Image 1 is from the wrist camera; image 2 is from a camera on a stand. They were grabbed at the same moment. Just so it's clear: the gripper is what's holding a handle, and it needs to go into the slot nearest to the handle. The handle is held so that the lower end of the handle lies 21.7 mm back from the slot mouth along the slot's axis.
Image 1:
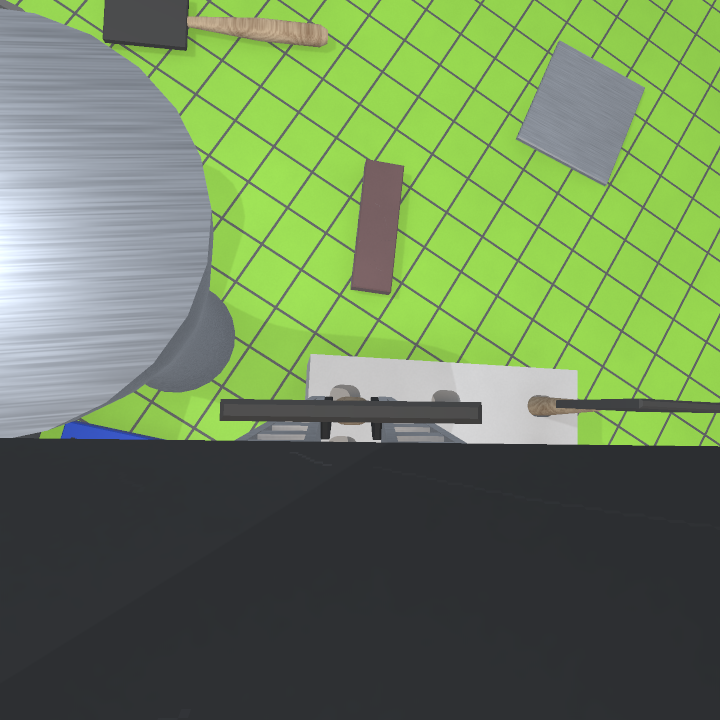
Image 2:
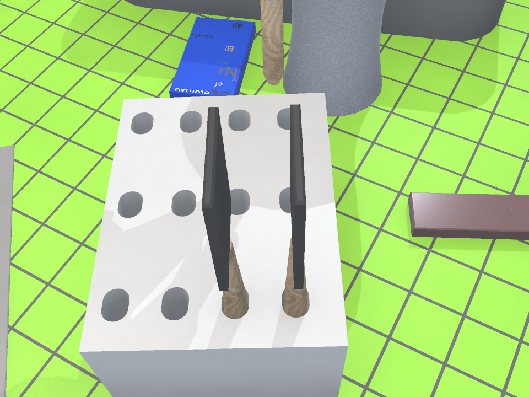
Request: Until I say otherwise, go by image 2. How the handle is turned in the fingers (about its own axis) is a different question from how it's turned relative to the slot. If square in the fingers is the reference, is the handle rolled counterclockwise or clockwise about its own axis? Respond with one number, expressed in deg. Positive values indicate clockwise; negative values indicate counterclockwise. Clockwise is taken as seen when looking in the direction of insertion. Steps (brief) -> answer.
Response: Across its leading end, its midline runs from x=267, y=80 to x=279, y=79
Square in the fingers, that would run from x=267, y=80 to x=279, y=79
So it's rolled about 0°
Final answer: 0

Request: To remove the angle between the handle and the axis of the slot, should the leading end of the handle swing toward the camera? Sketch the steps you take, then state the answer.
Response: Leading end at x=273, y=79
20 mm back along its center line: x=272, y=33
If it were straight, that would be at x=272, y=37
The difference has a component of 4.4 px away from the camera
At about 1.85 px/mm, that's 4.4 / 1.85 = 2.4 mm
Its rear end leans asin(2.4 / 20) = 7° that way, so its leading end points toward the camera
Final answer: No

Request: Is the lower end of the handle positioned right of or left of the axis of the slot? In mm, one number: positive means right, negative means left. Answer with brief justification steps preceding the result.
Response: Leading end at x=273, y=79, slot at x=288, y=118
Gap along the axis ≈ 21.7 mm
Pushed straight in, it lands at x=274, y=119
Its miss has a component of 13.3 px left
Scale that way ≈ 2.45 px/mm
Offset = 13.3 / 2.45 = 5.4 mm
Final answer: -5.4
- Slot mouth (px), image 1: x=345, y=396
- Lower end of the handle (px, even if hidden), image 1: x=351, y=410
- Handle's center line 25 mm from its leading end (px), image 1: x=351, y=410
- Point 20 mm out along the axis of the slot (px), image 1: x=351, y=395
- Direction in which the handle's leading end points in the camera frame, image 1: [-0.02, 0.11, 0.99]
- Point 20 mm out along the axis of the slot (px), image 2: x=288, y=82
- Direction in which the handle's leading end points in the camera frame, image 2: [0.03, 0.67, 0.74]
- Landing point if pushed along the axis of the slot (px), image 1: x=344, y=410
